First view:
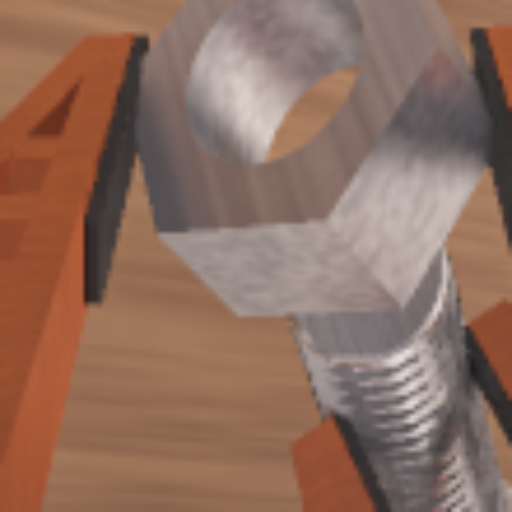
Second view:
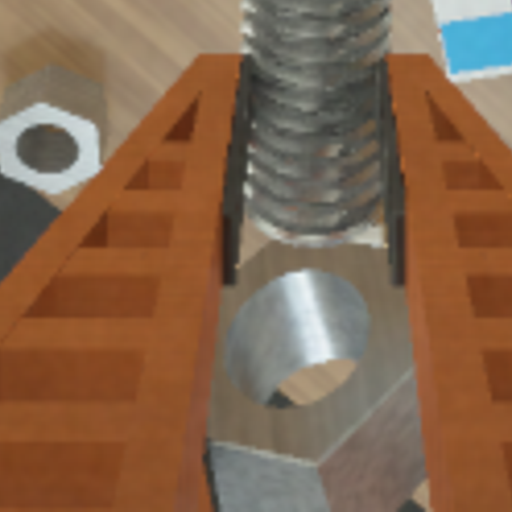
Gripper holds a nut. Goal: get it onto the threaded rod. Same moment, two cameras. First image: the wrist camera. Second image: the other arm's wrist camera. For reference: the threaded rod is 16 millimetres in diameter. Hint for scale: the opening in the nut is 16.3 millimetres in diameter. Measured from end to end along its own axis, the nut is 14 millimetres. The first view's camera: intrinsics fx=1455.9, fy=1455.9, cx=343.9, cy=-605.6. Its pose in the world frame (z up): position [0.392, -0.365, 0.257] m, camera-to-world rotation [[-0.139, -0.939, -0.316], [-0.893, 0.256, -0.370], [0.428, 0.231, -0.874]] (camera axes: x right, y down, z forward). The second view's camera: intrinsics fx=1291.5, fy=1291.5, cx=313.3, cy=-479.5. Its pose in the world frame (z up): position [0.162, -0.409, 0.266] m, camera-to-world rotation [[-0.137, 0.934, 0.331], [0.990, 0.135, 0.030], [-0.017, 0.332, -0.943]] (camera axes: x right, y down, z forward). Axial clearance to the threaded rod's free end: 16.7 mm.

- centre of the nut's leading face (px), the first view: (346,154)
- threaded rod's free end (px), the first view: (364,271)
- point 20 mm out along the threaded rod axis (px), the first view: (327,142)
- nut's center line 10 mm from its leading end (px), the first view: (293,89)
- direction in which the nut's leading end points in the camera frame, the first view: [0.44, 0.77, 0.46]
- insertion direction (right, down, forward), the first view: [0.16, 0.85, 0.51]
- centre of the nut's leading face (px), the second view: (296,335)
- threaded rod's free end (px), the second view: (312,198)
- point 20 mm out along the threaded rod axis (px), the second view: (308,364)
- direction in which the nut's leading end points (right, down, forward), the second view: [-0.23, -0.93, -0.28]
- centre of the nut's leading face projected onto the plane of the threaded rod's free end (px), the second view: (299,196)
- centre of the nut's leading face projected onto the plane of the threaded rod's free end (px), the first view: (376,260)

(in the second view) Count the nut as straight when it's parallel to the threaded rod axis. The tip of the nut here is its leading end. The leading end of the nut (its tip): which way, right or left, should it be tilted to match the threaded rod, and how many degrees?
Right, 15°

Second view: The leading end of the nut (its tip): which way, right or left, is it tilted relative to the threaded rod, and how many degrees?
Left, 15°

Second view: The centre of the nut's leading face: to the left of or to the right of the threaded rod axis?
left

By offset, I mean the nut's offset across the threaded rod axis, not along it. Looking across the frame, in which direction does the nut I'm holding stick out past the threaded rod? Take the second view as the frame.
To the left.

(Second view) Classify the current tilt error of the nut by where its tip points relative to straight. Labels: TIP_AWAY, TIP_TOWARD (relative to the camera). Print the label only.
TIP_TOWARD

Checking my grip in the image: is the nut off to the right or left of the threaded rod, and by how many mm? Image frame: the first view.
Right, 1.3 mm

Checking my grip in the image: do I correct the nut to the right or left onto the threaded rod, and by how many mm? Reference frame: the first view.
Left, 1.3 mm
